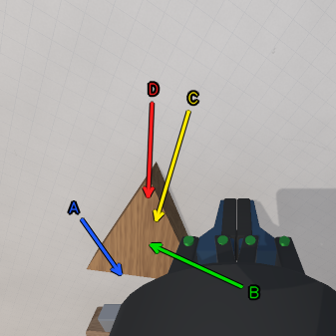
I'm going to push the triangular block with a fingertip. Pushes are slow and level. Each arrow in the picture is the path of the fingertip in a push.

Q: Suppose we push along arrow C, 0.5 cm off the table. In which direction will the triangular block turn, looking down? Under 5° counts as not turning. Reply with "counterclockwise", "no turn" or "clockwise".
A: counterclockwise
